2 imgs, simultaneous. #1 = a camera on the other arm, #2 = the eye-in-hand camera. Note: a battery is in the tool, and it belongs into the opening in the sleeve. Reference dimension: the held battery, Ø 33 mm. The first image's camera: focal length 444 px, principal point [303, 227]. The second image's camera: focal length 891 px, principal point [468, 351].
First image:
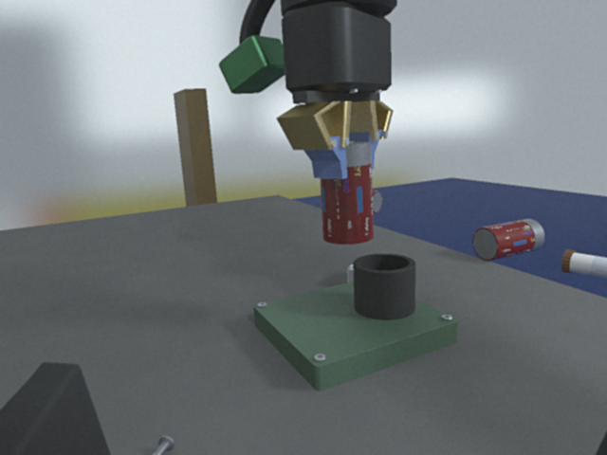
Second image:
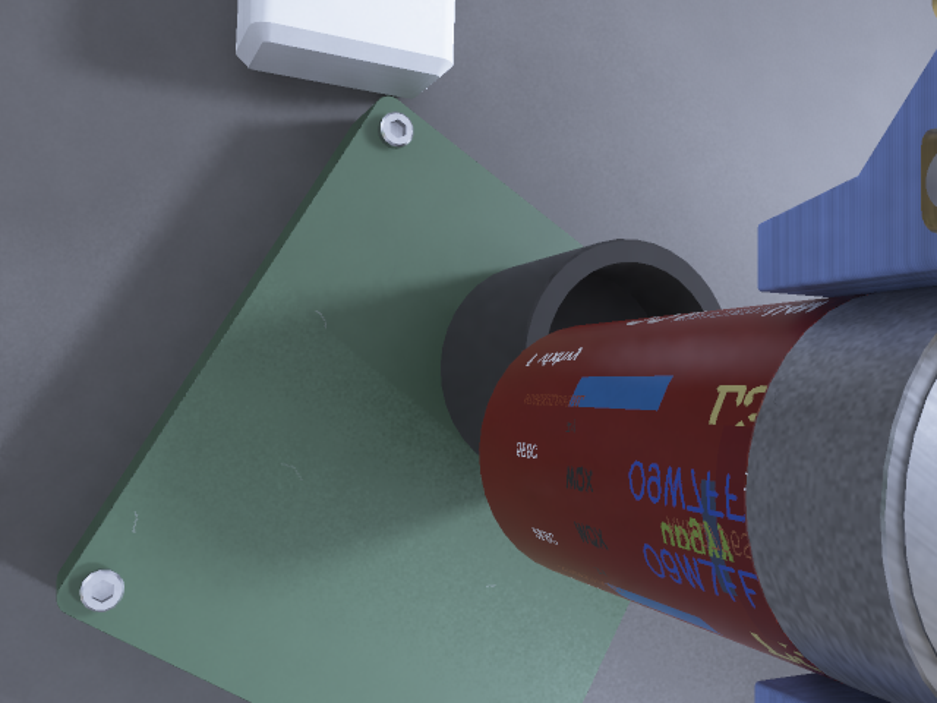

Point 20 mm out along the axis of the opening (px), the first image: [383, 233]
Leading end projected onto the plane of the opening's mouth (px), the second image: [526, 442]
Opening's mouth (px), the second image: [635, 365]
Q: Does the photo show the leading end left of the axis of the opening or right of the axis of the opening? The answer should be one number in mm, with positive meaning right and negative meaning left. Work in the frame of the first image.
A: -23.0
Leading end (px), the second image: [590, 449]
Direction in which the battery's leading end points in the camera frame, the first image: [0.06, 0.97, 0.24]
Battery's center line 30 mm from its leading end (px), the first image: [346, 192]
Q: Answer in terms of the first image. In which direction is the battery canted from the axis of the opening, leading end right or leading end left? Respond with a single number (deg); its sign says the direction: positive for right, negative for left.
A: 0.7
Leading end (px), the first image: [348, 237]
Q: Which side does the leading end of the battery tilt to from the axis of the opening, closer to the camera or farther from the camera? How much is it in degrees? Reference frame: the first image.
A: Farther, 0.5°
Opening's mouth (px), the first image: [383, 262]
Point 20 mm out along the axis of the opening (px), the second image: [718, 361]
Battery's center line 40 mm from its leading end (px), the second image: [823, 479]
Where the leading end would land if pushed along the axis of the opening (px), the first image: [349, 263]
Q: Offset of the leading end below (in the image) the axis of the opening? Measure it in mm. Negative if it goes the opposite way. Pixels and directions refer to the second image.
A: 12.3
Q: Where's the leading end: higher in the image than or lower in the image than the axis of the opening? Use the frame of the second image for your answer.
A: Lower
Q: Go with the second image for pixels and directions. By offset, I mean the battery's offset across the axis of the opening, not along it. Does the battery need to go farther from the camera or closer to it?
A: Farther from the camera, by 19.7 mm.
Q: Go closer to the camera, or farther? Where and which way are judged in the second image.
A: Farther.
